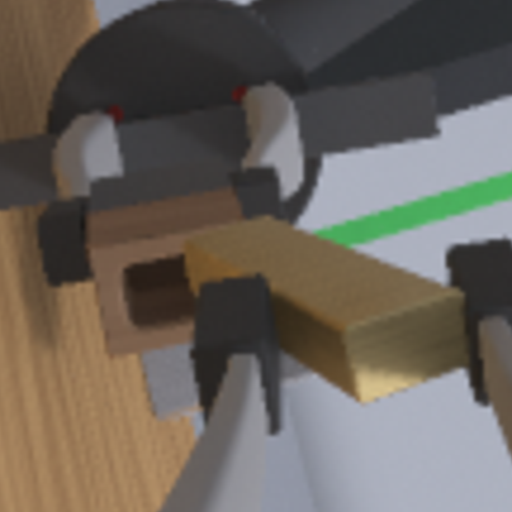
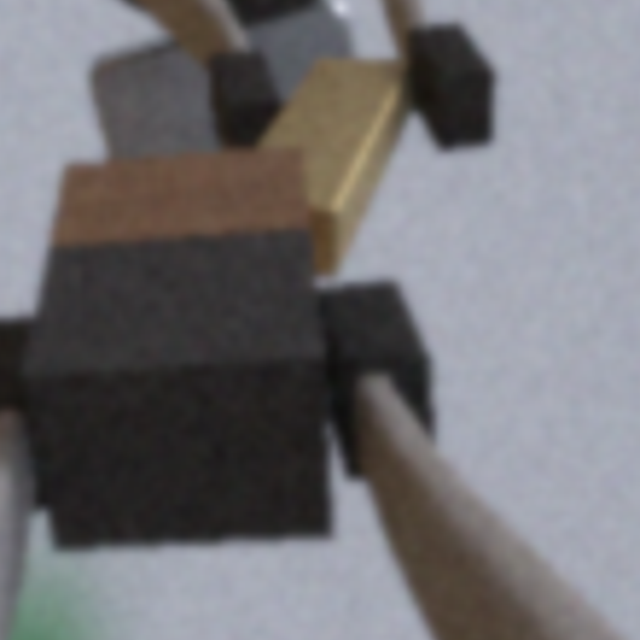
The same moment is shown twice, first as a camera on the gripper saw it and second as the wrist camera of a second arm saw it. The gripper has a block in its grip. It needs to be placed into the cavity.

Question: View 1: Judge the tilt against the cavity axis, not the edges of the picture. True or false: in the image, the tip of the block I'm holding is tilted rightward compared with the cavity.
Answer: False

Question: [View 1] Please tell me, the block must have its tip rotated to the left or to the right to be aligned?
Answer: To the right.

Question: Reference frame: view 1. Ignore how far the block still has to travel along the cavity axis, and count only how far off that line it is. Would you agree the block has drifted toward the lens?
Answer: Yes

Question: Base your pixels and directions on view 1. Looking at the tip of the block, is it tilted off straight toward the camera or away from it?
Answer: Away

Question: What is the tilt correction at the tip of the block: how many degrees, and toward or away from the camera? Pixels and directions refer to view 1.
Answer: 6° toward the camera

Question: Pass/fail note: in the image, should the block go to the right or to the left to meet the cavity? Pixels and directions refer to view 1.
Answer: To the left
